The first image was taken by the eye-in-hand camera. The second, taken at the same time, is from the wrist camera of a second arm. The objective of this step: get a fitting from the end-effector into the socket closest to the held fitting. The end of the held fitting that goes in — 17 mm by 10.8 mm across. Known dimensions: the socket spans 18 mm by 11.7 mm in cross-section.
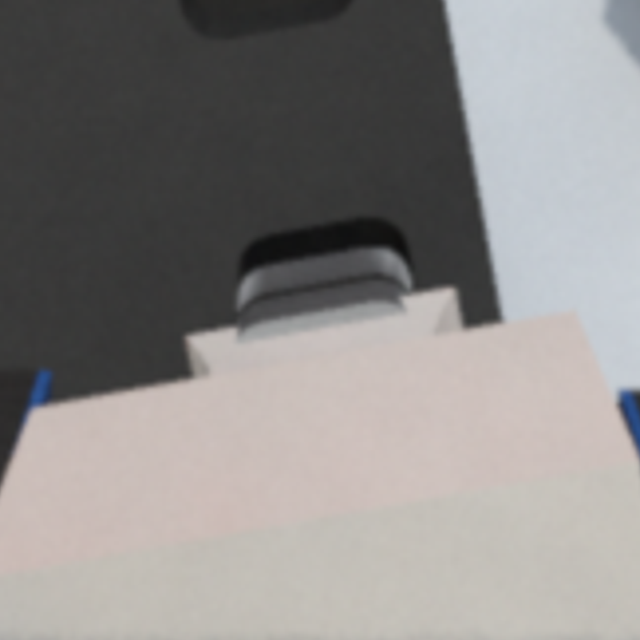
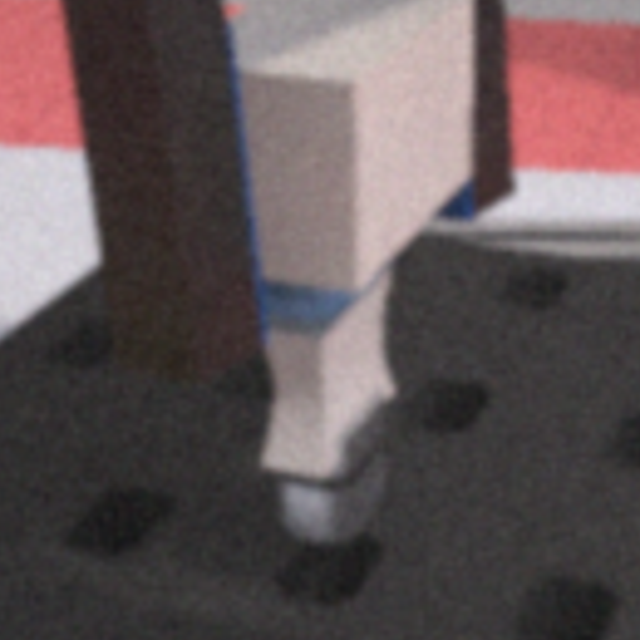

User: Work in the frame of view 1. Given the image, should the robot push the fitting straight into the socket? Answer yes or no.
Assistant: Yes. It's lined up and straight, so push it straight in.
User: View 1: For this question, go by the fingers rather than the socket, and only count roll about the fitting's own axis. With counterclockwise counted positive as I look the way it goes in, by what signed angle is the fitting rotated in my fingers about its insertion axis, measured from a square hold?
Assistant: 13°
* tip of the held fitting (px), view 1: [327, 305]
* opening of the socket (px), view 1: [326, 278]
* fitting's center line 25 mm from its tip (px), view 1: [329, 411]
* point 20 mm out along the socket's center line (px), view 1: [329, 353]
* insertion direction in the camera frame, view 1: [0.00, -0.19, 0.98]
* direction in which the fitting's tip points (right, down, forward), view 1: [0.00, -0.18, 0.98]
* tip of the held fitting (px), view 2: [331, 510]
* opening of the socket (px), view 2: [330, 565]
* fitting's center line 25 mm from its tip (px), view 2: [329, 342]
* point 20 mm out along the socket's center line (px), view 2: [327, 436]
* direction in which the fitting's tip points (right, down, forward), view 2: [0.02, 0.91, 0.41]
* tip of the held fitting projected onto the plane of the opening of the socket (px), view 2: [333, 565]
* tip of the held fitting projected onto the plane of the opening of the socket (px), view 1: [325, 275]
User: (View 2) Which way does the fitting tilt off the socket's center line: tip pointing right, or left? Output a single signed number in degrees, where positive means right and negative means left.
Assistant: 0
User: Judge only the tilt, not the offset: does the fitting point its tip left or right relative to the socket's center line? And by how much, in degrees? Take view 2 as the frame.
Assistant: 0°
